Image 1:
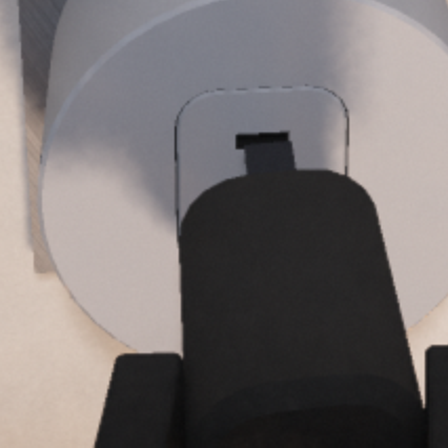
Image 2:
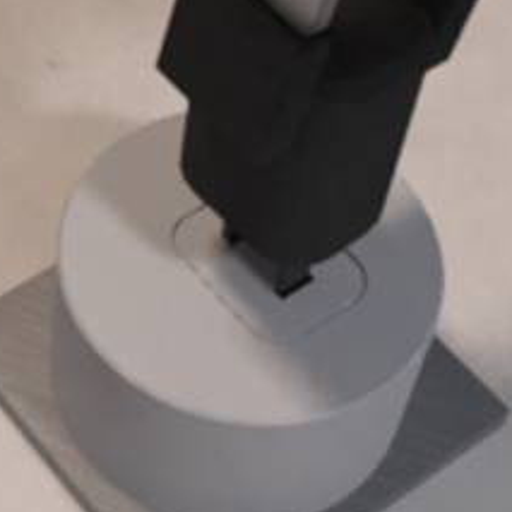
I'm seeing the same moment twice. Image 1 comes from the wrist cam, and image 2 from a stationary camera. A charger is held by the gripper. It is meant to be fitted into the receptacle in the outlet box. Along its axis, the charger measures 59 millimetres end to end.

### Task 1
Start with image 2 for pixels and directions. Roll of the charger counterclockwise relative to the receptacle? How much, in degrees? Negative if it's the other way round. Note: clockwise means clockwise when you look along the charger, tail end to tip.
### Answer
+3

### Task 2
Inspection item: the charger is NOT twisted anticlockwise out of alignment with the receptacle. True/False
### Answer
False
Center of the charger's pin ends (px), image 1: (269, 186)
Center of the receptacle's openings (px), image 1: (262, 181)
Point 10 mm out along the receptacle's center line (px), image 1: (267, 223)
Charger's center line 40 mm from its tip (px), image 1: (296, 385)
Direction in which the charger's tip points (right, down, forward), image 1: [-0.17, -0.37, 0.91]
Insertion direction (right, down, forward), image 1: [-0.17, -0.37, 0.91]
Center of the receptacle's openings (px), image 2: (268, 258)
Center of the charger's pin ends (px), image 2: (264, 255)
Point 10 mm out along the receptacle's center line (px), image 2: (277, 221)
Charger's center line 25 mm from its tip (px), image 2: (286, 159)
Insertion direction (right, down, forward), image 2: [-0.04, 0.60, 0.80]
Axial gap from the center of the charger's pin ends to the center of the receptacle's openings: 1.1 mm
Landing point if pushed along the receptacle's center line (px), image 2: (263, 259)
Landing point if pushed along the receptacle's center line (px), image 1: (269, 182)
